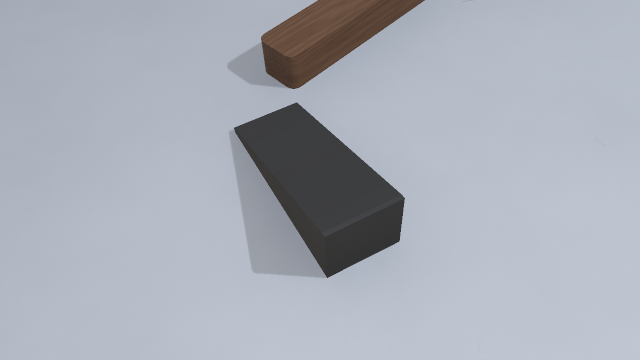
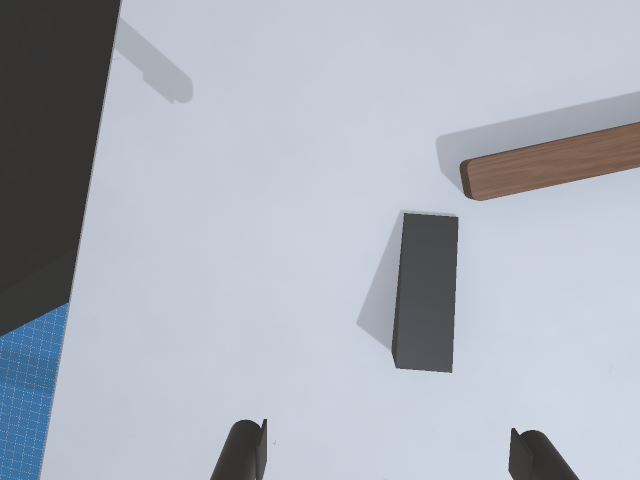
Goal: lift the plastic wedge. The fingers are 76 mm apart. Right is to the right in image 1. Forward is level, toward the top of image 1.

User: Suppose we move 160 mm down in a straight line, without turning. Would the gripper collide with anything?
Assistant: Yes.
